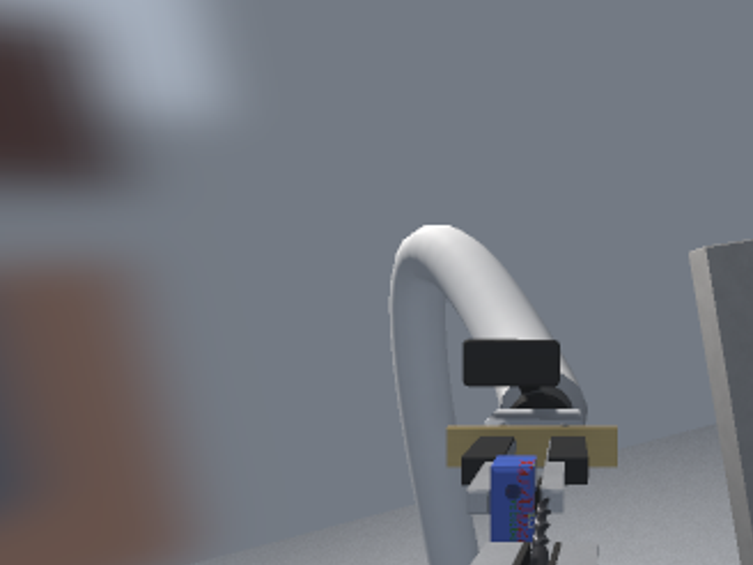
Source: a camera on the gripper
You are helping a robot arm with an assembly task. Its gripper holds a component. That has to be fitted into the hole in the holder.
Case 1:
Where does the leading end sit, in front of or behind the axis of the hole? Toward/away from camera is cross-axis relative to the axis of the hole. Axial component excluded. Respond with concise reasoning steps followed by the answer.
Leading end at (544, 503), hole at (512, 492)
Gap along the axis ≈ 17.1 mm
Pushed straight in, it lands at (546, 488)
Its miss has a component of 11.1 px toward the viewer
Scale that way ≈ 2.88 px/mm
Offset = 11.1 / 2.88 = 3.9 mm
Answer: in front
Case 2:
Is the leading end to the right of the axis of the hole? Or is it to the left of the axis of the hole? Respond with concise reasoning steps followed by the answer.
Leading end at (544, 503), hole at (512, 492)
Gap along the axis ≈ 17.1 mm
Pushed straight in, it lands at (546, 488)
Its miss has a component of 32.2 px to the right
Scale that way ≈ 2.9 px/mm
Offset = 32.2 / 2.9 = 11.1 mm
Answer: right
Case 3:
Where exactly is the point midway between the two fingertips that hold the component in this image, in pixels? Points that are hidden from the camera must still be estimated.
(542, 561)
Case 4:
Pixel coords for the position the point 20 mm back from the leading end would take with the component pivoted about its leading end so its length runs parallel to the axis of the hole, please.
(541, 523)
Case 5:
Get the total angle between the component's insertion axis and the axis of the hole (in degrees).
2
